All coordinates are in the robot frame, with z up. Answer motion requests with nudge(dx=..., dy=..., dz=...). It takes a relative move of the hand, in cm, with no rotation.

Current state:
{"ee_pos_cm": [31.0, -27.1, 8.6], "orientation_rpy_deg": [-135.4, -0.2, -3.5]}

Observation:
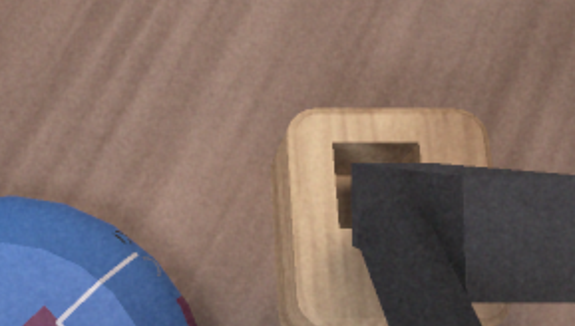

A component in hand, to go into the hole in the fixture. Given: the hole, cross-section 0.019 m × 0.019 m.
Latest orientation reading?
[-135.4, -0.2, -3.5]
